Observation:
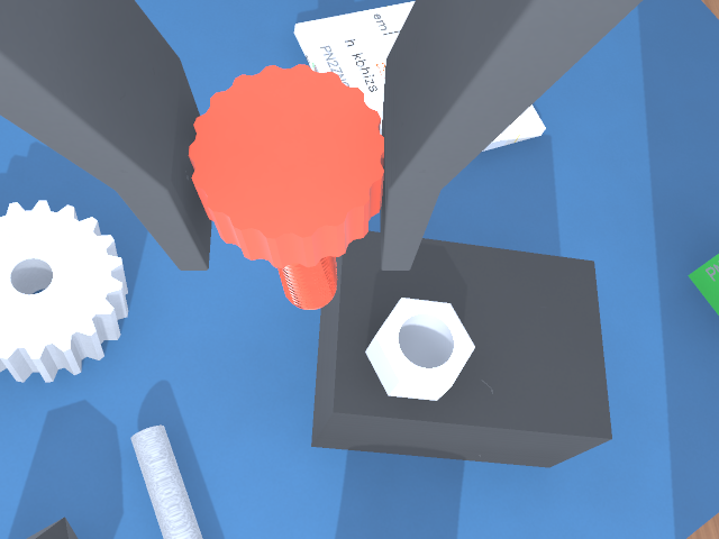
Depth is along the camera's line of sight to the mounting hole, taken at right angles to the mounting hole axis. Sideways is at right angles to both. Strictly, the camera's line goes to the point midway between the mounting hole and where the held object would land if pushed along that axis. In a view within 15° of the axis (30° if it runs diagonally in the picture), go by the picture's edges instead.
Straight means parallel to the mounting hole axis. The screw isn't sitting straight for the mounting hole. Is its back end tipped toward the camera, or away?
Toward
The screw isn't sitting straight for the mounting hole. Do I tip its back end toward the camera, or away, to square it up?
Away
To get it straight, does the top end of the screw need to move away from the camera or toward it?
Away
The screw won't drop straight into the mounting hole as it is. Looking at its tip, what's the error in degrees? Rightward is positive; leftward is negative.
+7°
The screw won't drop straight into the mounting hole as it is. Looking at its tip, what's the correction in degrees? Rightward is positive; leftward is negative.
-7°
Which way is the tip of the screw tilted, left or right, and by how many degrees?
Right, 7 degrees
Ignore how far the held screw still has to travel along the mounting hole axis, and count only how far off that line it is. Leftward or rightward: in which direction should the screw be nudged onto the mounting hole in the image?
Rightward
